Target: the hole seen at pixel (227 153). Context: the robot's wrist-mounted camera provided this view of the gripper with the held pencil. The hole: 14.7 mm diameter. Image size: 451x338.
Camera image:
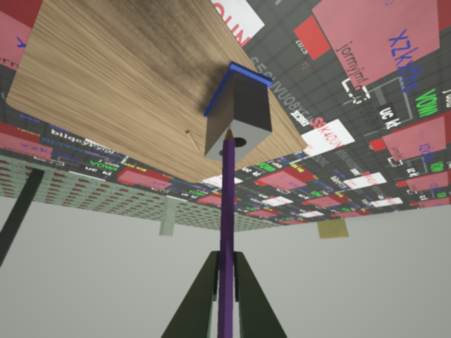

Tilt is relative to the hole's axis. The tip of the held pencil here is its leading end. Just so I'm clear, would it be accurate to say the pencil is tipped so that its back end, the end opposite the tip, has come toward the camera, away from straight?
No
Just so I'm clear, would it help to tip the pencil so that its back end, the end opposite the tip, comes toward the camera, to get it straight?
Yes
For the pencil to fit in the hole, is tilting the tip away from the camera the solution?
Yes
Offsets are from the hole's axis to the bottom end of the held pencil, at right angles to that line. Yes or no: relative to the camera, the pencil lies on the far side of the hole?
No
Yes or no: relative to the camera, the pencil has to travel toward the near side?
No
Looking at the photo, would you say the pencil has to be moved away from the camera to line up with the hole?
Yes
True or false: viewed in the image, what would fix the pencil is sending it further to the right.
False
